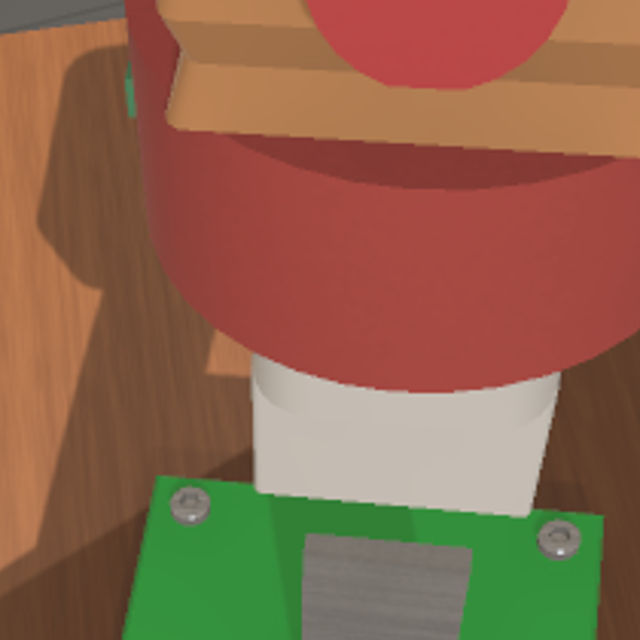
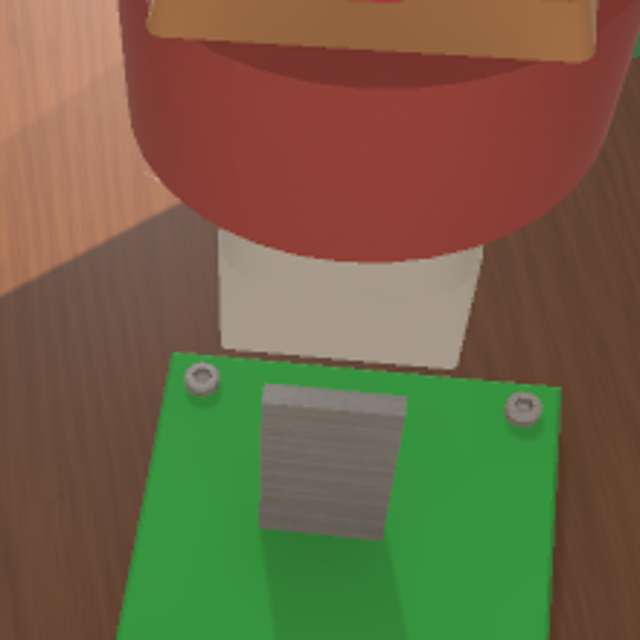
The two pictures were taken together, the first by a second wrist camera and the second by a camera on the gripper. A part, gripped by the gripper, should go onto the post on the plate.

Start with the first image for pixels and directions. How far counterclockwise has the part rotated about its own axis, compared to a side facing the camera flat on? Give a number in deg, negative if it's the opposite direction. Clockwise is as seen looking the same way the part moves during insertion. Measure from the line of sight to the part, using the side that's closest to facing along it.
-2
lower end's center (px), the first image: [396, 458]
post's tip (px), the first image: [387, 552]
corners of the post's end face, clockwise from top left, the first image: [306, 532], [472, 548], [470, 571], [302, 555]
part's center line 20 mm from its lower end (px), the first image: [412, 294]
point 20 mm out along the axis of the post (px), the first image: [400, 416]
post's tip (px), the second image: [334, 399]
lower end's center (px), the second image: [342, 319]
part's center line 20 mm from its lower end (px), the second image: [356, 178]
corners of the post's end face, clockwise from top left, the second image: [264, 382], [407, 396], [405, 416], [261, 402]
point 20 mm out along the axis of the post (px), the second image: [346, 282]
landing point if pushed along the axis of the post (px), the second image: [334, 399]
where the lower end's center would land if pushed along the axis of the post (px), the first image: [387, 552]

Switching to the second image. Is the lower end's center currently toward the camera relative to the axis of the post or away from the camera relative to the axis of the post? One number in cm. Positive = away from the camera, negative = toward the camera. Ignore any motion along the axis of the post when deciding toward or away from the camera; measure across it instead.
0.00
